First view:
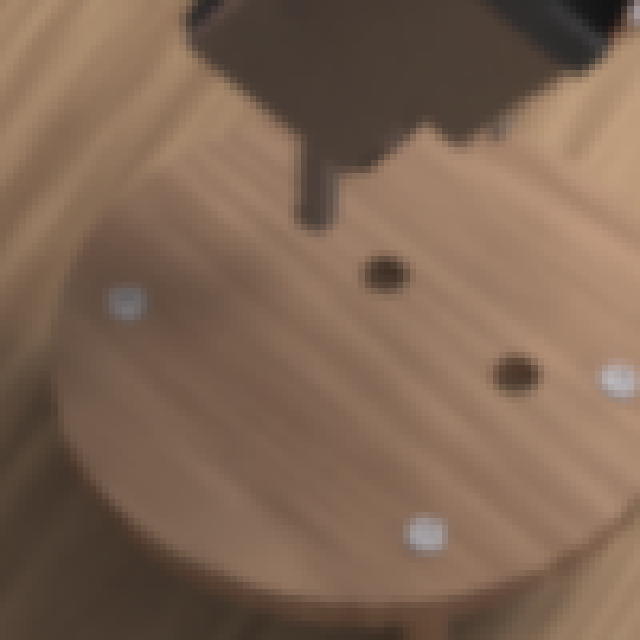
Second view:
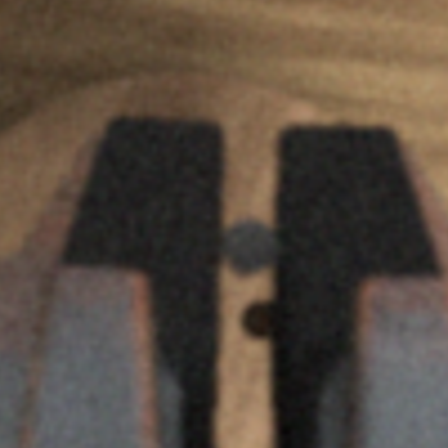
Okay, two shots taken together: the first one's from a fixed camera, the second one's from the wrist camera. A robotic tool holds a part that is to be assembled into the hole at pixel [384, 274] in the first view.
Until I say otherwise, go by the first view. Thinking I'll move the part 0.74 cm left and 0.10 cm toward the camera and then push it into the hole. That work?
No. That move goes the wrong way. Swing the part's tail end 2° left, pivoting on its tip. Move the part 0.74 cm right and 0.10 cm toward the camera. Then guide it straight in.
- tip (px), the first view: [316, 216]
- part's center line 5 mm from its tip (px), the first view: [318, 185]
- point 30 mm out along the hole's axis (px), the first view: [387, 86]
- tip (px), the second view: [244, 259]
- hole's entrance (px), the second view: [260, 320]
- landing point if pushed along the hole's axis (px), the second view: [245, 263]
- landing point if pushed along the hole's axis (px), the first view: [315, 267]

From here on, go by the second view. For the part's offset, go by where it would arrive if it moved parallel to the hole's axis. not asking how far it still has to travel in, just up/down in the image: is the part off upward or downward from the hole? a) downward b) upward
b

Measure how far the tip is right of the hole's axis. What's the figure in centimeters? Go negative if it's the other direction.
-0.20

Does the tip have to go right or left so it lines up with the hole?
right
